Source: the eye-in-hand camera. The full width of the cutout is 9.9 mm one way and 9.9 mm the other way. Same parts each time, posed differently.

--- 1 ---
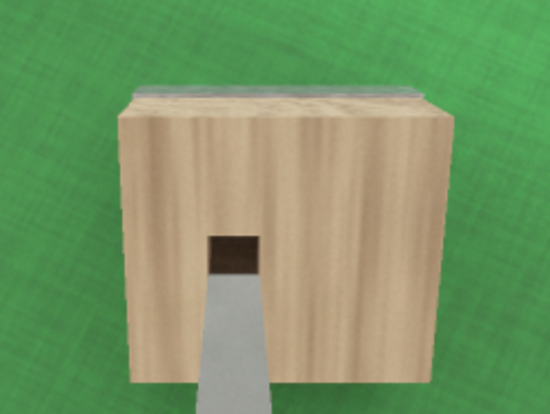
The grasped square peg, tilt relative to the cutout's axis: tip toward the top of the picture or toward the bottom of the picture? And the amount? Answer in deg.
0.0°

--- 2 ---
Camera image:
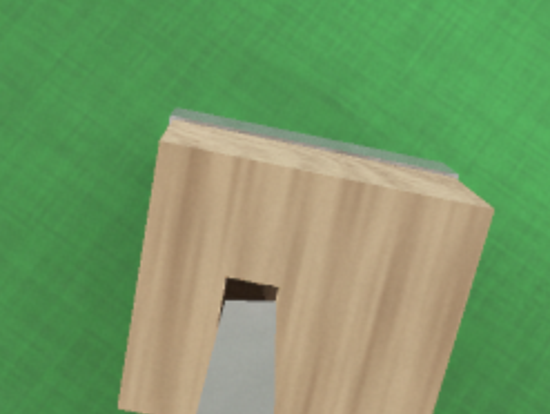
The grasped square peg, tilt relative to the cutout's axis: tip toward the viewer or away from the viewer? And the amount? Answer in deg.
4.1° away

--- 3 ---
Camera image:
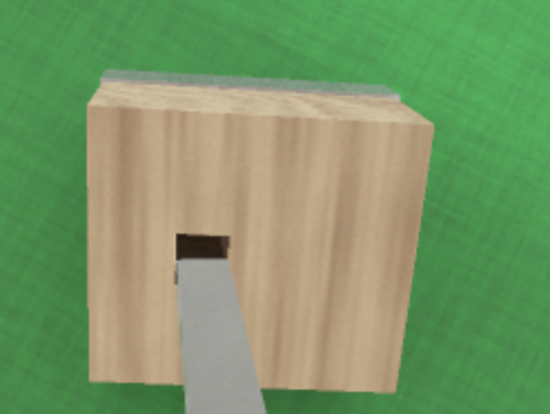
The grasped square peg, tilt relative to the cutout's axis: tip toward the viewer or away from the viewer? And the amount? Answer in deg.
1.6° toward

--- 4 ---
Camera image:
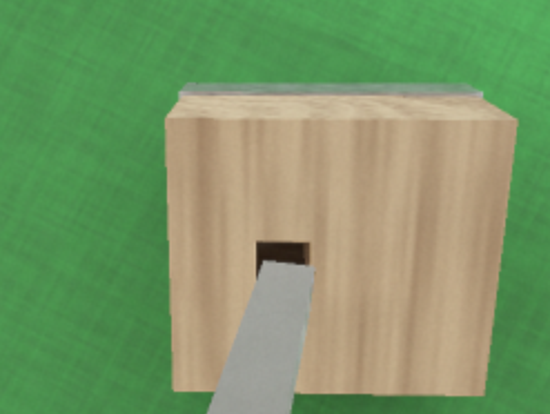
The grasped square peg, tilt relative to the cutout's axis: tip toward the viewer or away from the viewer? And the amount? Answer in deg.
1.4° toward

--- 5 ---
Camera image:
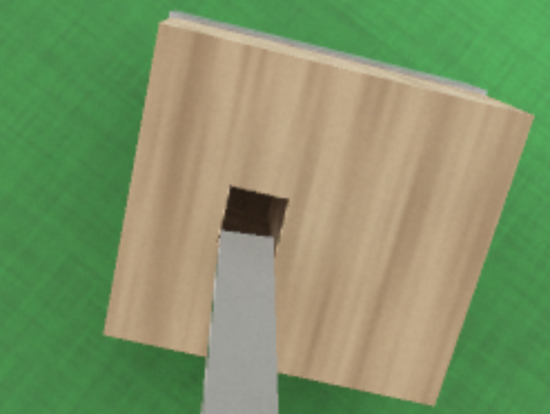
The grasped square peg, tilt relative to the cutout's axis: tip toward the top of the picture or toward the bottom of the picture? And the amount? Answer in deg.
8.0° up

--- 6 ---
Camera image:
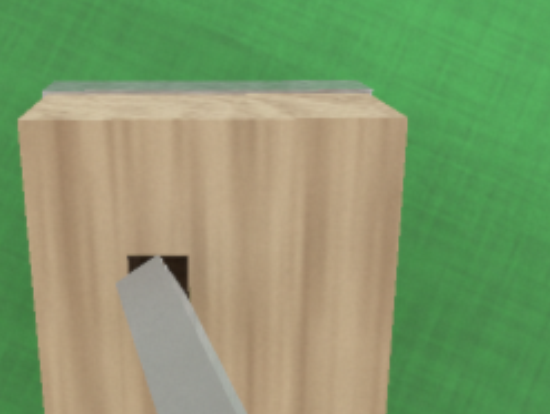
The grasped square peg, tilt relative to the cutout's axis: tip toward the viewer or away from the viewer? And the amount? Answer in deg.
0.8° toward

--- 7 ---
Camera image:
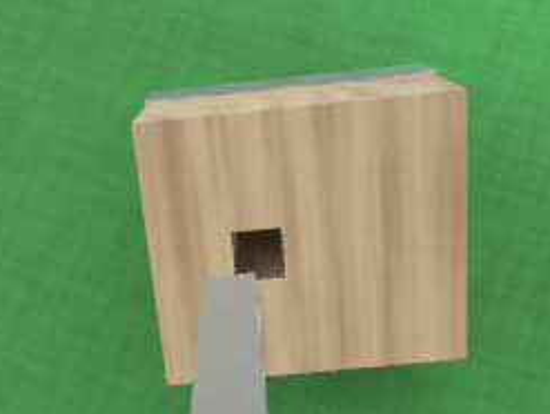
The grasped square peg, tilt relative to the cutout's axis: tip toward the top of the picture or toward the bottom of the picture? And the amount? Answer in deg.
0.1° down

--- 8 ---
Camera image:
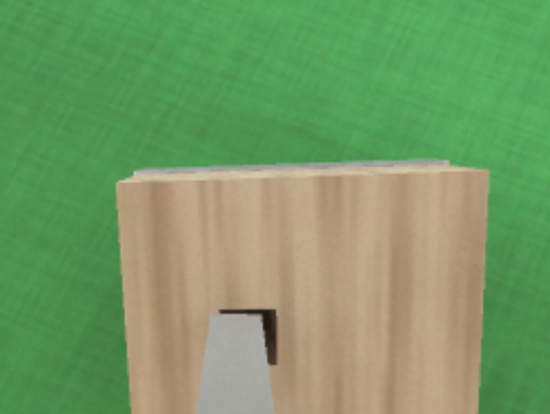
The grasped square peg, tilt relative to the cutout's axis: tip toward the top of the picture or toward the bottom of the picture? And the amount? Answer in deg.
0.0°
